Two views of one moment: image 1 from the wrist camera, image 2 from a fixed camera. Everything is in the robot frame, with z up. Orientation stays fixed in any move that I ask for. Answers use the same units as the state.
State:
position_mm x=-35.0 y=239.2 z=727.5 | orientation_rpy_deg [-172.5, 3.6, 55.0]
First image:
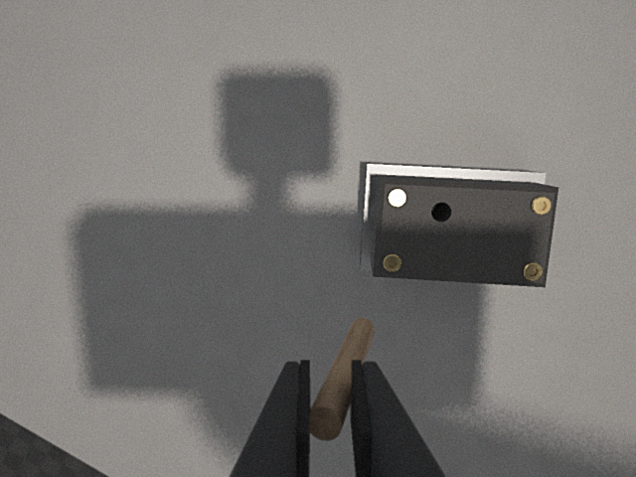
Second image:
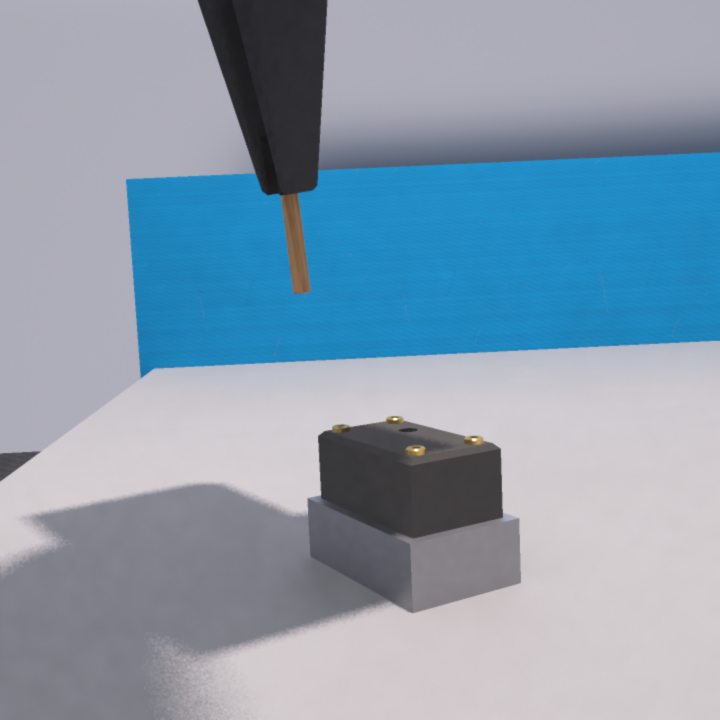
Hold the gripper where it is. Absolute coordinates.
x=-35.0 y=239.2 z=727.5
